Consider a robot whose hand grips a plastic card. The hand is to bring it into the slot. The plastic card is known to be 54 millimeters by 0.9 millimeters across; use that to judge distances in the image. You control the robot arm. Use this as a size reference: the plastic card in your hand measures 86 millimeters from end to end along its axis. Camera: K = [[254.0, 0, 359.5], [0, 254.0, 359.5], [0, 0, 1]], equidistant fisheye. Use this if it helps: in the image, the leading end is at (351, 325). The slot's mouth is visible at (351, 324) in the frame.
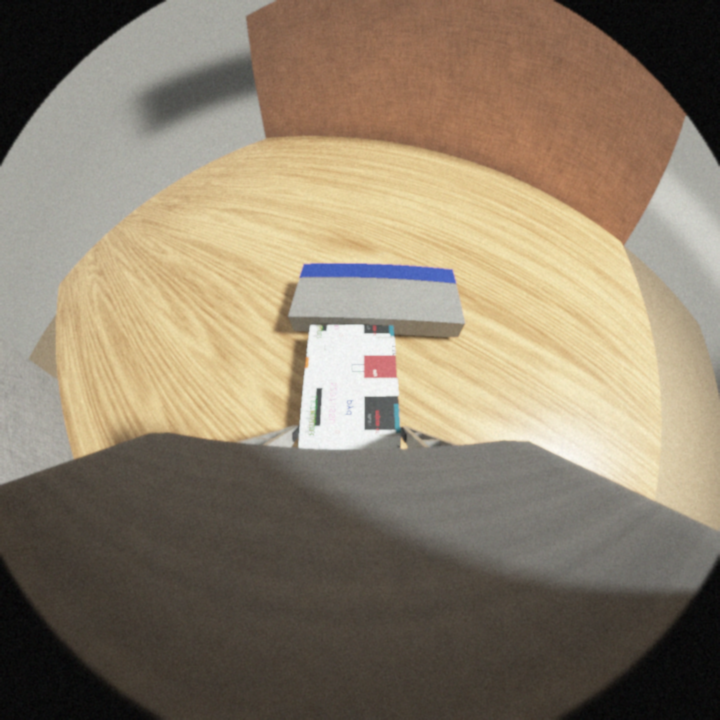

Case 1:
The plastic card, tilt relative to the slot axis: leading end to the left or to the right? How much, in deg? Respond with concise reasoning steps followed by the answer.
Leading end at (351, 325)
50 mm back along its center line: (350, 398)
If it were straight, that would be at (345, 398)
The difference has a component of 5.4 px to the right
At about 1.8 px/mm, that's 5.4 / 1.8 = 3.0 mm
Its tail end leans asin(3.0 / 50) = 3° that way, so its leading end points to the left
Answer: Left, 3°

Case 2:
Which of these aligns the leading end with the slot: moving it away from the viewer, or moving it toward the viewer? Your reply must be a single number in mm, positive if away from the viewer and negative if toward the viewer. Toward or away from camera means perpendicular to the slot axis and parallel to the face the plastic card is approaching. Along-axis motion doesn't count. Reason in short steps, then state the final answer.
Leading end at (351, 325), slot at (351, 324)
Gap along the axis ≈ 2.9 mm
Pushed straight in, it lands at (352, 321)
Its miss has a component of 2.9 px toward the viewer
Scale that way ≈ 0.91 px/mm
Offset = 2.9 / 0.91 = 3.2 mm
Answer: 3.2

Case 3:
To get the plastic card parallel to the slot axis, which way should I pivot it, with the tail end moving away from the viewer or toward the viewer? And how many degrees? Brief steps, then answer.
Leading end at (351, 325)
50 mm back along its center line: (350, 398)
If it were straight, that would be at (345, 398)
The difference has a component of 0.3 px away from the viewer
At about 0.62 px/mm, that's 0.3 / 0.62 = 0.5 mm
Its tail end leans asin(0.5 / 50) = 1° that way, so its leading end points toward the viewer
Answer: Toward, 1°
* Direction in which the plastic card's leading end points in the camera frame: [0.00, -0.88, 0.47]
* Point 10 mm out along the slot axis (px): (350, 337)
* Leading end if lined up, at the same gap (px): (351, 328)
